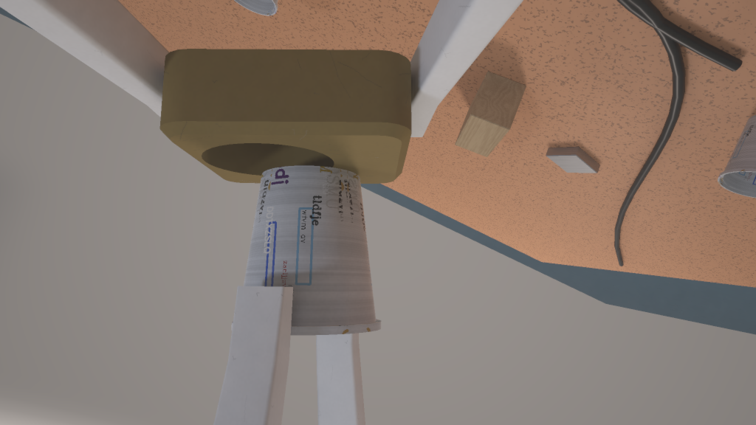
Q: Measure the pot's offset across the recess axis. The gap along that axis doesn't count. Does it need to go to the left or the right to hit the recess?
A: left
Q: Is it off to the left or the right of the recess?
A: right
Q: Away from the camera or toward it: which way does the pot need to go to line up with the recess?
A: toward
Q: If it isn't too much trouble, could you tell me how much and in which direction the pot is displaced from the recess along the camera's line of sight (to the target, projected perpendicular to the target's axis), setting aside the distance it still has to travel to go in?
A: 11.2 mm away from the camera
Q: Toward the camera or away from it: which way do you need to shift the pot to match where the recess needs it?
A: Toward
